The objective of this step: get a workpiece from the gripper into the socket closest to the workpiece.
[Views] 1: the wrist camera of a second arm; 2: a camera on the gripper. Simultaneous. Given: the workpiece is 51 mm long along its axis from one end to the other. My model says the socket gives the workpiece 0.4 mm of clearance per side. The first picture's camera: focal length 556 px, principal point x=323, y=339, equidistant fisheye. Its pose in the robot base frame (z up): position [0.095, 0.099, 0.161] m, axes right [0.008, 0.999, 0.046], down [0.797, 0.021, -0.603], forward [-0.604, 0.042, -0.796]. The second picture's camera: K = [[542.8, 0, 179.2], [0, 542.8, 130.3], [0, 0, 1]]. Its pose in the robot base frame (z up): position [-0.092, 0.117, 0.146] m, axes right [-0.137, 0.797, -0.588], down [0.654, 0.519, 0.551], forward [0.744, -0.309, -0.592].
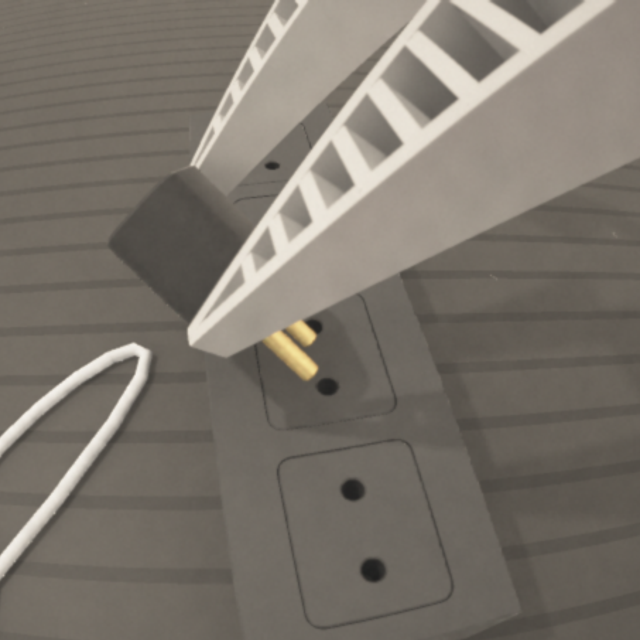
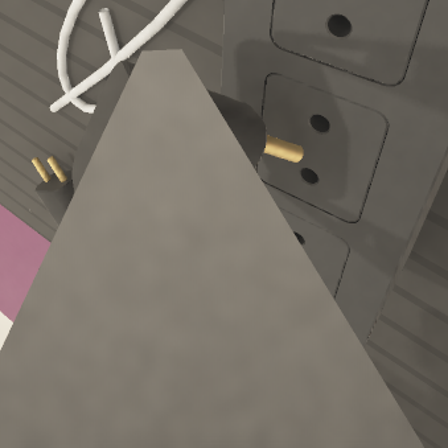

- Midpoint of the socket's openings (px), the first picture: x=319, y=354
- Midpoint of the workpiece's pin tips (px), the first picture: x=311, y=356
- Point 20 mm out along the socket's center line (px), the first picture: x=323, y=303
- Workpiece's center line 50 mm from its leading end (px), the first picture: x=155, y=205
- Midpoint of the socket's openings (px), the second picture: x=313, y=151
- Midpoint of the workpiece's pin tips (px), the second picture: x=281, y=184
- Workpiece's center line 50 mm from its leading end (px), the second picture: x=104, y=133
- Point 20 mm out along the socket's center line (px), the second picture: x=276, y=199
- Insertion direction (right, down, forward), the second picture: [0.59, -0.55, 0.59]
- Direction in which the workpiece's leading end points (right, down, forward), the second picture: [0.87, 0.27, 0.41]
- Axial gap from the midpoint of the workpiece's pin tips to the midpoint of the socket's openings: 9.3 mm
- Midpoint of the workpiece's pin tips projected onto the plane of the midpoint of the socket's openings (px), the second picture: x=297, y=163
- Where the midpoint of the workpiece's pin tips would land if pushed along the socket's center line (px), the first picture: x=310, y=378
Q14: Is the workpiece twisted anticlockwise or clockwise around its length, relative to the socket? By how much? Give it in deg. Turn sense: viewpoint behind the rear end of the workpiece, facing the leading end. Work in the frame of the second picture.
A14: Anticlockwise, 2°
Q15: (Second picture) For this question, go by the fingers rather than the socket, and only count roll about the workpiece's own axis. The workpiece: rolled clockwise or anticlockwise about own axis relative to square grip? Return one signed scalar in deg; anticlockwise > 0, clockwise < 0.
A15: 11
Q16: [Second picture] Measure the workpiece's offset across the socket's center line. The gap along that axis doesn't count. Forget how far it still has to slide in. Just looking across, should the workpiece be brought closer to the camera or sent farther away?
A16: closer
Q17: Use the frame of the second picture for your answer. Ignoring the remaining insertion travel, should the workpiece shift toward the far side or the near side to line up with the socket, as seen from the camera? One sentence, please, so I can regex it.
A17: It should shift toward the near side.
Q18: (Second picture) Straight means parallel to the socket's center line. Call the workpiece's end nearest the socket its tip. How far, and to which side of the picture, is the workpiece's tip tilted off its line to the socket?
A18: 49° to the right
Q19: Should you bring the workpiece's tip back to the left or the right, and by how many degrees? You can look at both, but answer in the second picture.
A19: The left, 49°
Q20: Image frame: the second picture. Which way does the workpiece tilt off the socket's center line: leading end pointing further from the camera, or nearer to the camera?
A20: Further
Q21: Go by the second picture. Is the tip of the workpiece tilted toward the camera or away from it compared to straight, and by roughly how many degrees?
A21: Away from the camera, 24°
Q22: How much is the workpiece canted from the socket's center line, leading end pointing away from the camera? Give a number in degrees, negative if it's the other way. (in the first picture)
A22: -29
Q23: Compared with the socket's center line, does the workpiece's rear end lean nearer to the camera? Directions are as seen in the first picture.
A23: No
